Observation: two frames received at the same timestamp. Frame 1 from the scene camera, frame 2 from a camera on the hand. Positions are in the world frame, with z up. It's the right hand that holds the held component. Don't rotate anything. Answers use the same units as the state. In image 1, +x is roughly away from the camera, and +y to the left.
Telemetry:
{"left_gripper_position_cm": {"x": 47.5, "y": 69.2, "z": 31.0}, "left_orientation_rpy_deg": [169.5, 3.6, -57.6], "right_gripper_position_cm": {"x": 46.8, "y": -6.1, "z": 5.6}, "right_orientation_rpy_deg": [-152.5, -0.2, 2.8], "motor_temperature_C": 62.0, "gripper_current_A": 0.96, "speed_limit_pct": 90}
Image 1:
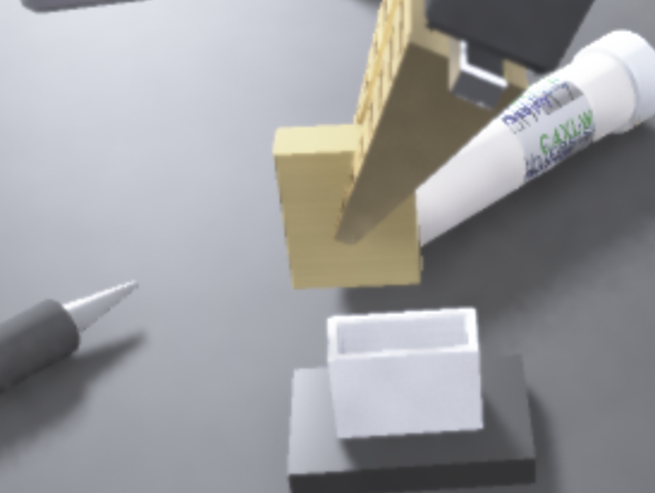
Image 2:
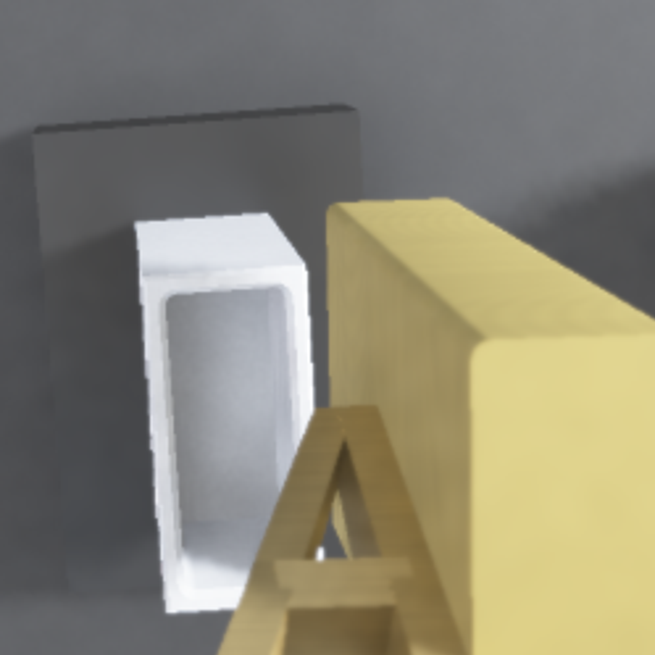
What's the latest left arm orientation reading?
[169.5, 3.6, -57.6]

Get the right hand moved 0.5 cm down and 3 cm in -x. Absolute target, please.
{"x": 43.8, "y": -6.1, "z": 5.1}

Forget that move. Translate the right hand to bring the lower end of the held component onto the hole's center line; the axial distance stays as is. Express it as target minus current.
{"x": -1.3, "y": -1.1, "z": 0.0}
